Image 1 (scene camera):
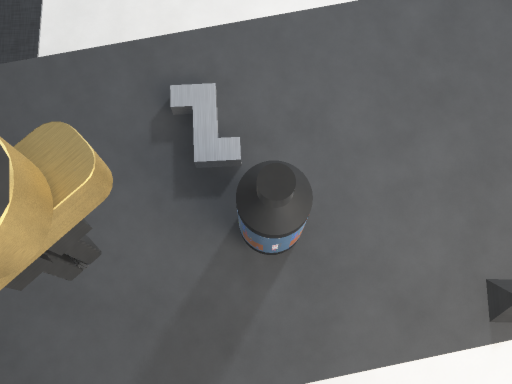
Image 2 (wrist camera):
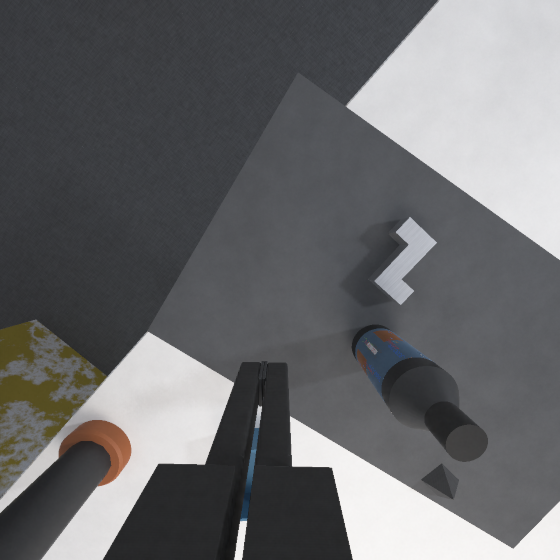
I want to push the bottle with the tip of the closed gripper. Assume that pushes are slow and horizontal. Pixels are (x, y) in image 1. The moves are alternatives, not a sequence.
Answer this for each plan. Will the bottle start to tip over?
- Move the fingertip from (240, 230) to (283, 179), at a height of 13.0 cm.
Yes
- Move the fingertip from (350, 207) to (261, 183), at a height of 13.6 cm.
Yes
